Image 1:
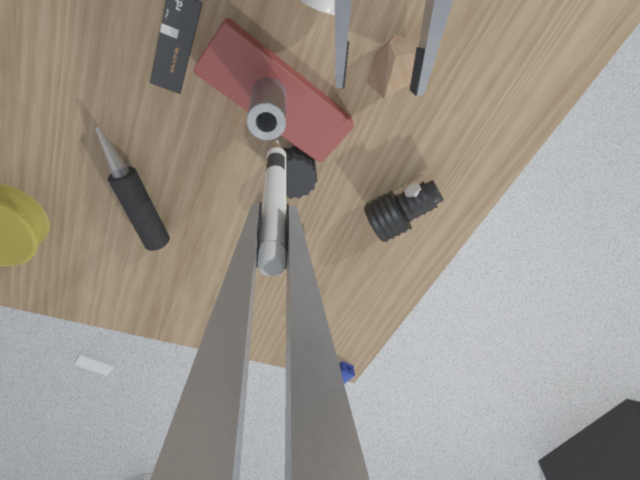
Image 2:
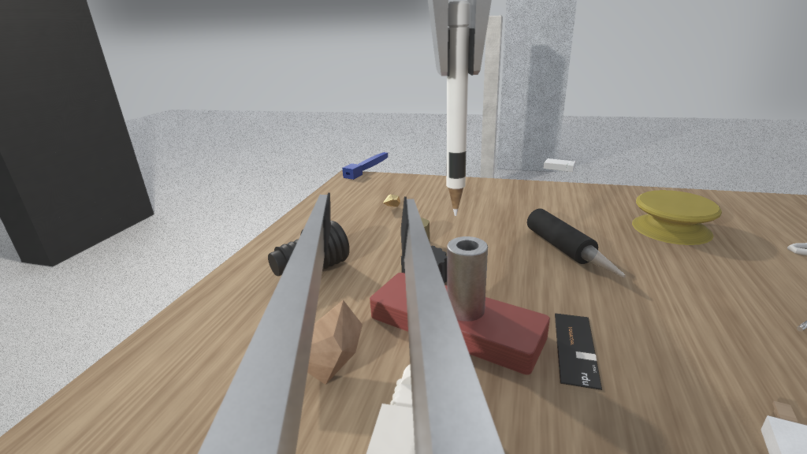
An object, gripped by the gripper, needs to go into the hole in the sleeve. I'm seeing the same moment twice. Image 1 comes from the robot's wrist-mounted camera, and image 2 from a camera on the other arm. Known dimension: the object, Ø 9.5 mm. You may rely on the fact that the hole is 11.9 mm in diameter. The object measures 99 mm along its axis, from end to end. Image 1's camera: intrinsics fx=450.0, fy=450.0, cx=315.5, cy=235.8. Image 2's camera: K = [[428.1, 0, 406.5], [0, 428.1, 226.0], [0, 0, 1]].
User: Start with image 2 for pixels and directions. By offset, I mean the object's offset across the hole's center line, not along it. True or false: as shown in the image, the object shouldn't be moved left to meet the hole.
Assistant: True

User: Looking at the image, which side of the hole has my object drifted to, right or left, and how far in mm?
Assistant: Left, 7 mm

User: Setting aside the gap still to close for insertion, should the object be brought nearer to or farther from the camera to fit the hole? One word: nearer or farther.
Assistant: nearer
